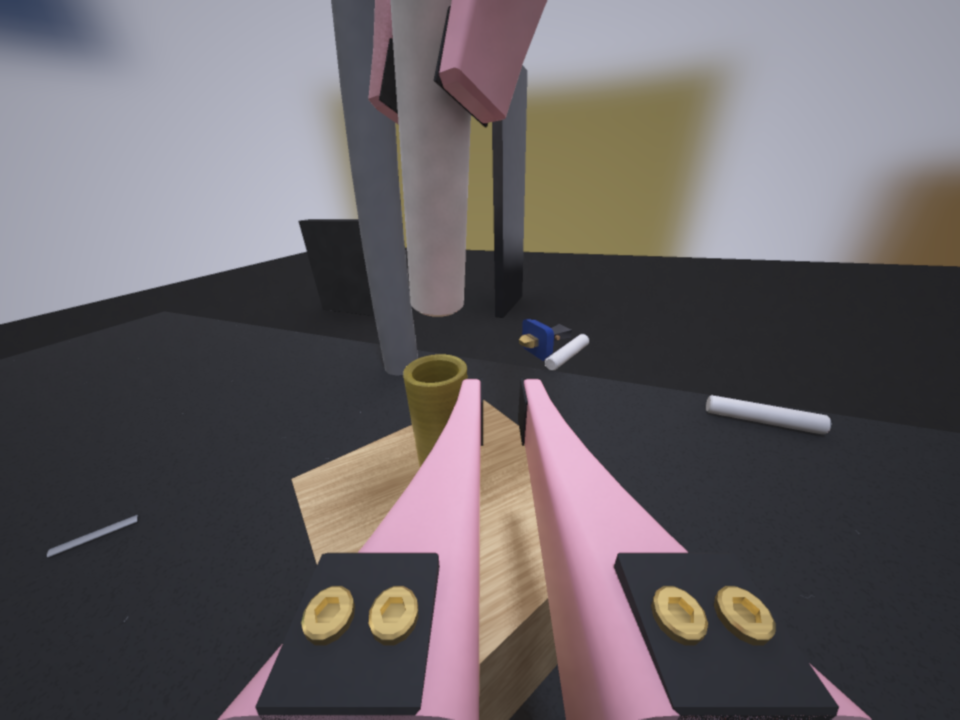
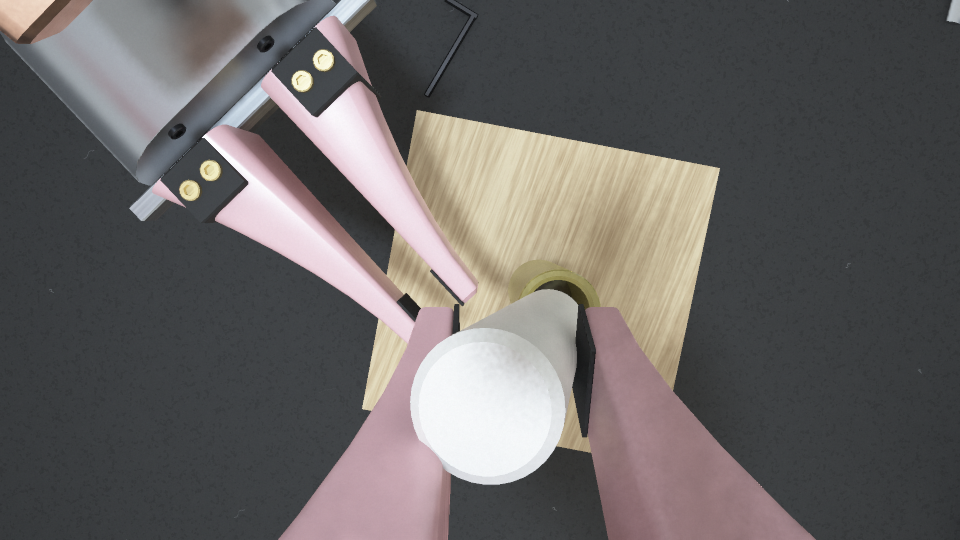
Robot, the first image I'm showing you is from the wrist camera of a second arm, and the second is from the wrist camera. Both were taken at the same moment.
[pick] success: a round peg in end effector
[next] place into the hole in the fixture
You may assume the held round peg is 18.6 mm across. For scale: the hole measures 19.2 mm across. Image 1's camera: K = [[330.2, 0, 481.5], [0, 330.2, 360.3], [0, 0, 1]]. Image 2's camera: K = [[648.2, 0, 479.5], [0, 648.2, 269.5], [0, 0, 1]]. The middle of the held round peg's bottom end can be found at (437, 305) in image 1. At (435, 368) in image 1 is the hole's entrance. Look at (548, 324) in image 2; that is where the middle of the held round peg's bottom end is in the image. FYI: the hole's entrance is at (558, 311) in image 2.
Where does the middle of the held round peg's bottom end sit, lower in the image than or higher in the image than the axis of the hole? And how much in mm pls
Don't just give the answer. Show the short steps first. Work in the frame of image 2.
Leading end at (548, 324), hole at (558, 311)
Gap along the axis ≈ 28.0 mm
Pushed straight in, it lands at (539, 311)
Its miss has a component of 0.1 px up in the image
Scale that way ≈ 3.27 px/mm
Offset = 0.1 / 3.27 = 0.0 mm
Answer: 0.0 mm

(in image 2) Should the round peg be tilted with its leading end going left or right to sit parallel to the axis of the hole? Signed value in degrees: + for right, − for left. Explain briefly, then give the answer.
Leading end at (548, 324)
50 mm back along its center line: (527, 351)
If it were straight, that would be at (574, 362)
The difference has a component of 46.9 px left
At about 5.41 px/mm, that's 46.9 / 5.41 = 8.7 mm
Its tail end leans asin(8.7 / 50) = 10° that way, so its leading end points right
Answer: -10

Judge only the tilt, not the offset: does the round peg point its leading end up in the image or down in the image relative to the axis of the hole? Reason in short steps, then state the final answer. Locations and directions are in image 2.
Leading end at (548, 324)
50 mm back along its center line: (527, 351)
If it were straight, that would be at (574, 362)
The difference has a component of 9.4 px up in the image
At about 5.35 px/mm, that's 9.4 / 5.35 = 1.8 mm
Its tail end leans asin(1.8 / 50) = 2° that way, so its leading end points down in the image
Answer: down

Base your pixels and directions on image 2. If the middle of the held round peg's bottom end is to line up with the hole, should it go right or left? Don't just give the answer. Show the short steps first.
Leading end at (548, 324), hole at (558, 311)
Gap along the axis ≈ 28.0 mm
Pushed straight in, it lands at (539, 311)
Its miss has a component of 19.1 px left
Scale that way ≈ 3.29 px/mm
Offset = 19.1 / 3.29 = 5.8 mm
Answer: right
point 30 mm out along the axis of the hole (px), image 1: (426, 297)
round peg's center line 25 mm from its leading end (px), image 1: (436, 233)
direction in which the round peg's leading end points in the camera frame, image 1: [-0.07, 0.80, 0.60]
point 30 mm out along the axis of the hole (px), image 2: (571, 325)
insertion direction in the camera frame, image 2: [0.01, -0.06, 1.00]
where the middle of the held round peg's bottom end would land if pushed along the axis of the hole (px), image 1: (444, 373)
